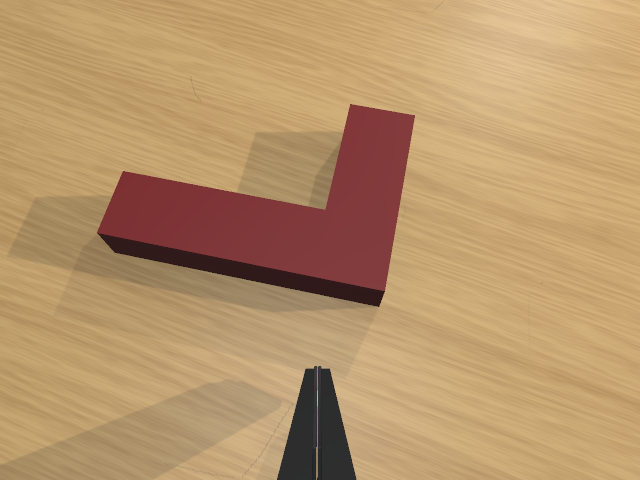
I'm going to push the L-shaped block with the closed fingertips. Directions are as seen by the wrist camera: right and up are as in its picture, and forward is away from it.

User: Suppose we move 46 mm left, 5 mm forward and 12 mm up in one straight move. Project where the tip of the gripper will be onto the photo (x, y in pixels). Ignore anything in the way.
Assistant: (178, 341)

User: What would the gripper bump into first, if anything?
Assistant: Nothing

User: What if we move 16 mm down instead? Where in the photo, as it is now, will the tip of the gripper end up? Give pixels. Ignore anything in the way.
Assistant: (317, 430)
